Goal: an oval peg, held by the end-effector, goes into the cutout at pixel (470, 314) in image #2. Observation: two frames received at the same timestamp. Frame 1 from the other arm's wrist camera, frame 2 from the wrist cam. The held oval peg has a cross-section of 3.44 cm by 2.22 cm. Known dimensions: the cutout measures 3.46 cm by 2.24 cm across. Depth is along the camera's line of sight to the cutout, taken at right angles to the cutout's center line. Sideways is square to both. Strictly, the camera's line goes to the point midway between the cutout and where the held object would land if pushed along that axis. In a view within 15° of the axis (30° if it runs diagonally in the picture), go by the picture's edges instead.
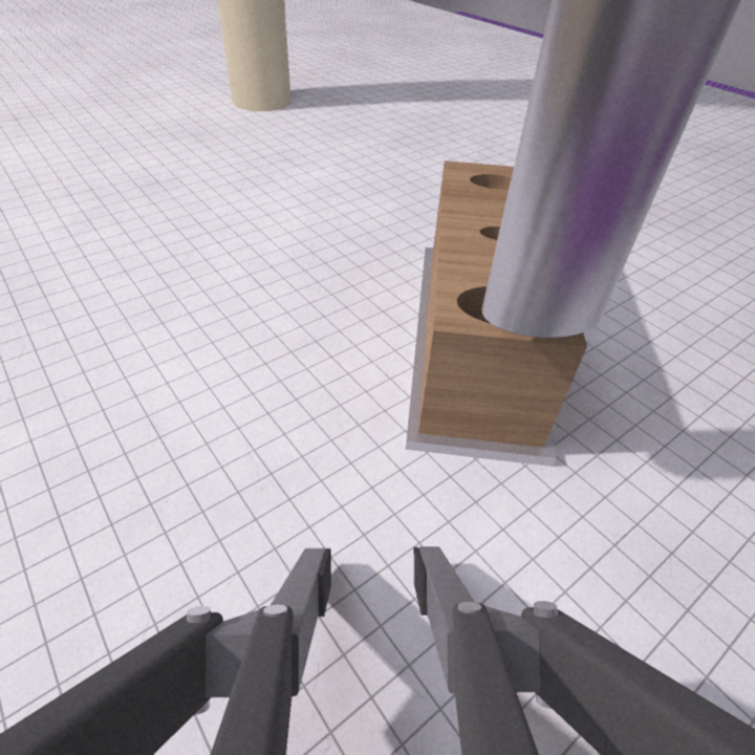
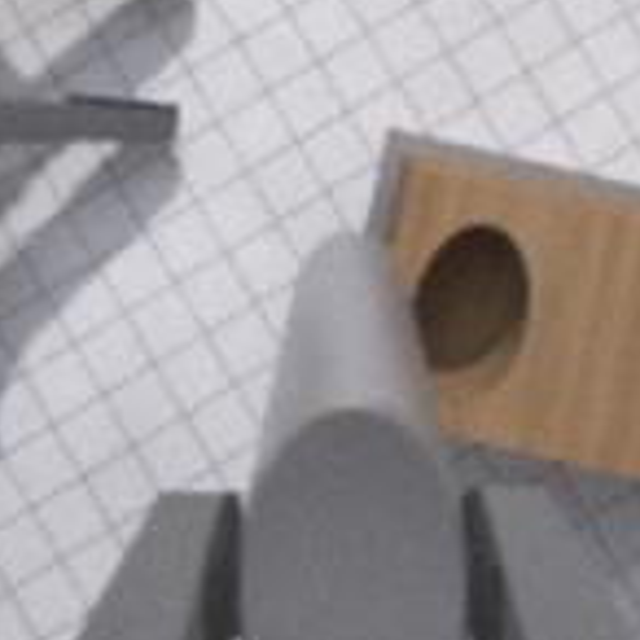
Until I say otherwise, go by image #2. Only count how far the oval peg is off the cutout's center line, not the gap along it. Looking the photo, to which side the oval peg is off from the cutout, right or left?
Left
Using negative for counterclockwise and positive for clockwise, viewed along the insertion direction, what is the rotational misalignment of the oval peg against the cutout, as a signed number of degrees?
-13.6°
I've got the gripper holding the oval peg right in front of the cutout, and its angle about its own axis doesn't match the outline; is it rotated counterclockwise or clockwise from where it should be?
It's rotated 13.6° counterclockwise from where it should be.
